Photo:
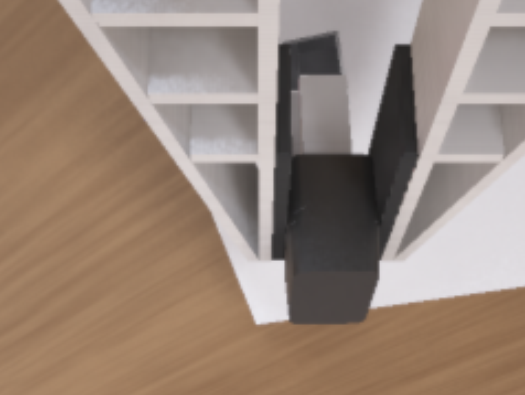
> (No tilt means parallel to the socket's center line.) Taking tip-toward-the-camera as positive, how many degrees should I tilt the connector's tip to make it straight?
-14 degrees
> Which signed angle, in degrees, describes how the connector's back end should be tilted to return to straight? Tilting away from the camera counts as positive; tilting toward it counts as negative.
-14°
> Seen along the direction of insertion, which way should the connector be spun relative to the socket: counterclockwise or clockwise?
It should be spun counterclockwise.
